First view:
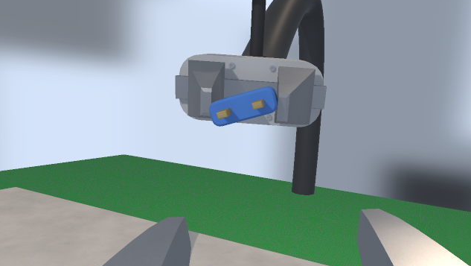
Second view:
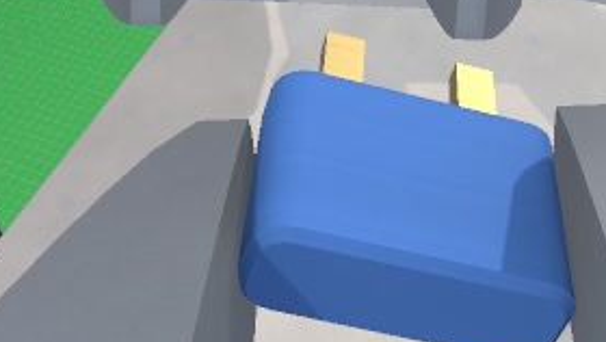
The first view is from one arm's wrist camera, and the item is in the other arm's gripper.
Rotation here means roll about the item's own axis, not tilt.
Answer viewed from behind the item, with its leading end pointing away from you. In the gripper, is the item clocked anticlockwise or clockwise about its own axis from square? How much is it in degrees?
Clockwise, 19 degrees
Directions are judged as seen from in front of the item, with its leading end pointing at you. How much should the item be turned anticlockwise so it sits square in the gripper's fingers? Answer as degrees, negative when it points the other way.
-19
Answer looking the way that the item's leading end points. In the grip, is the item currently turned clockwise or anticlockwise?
Clockwise
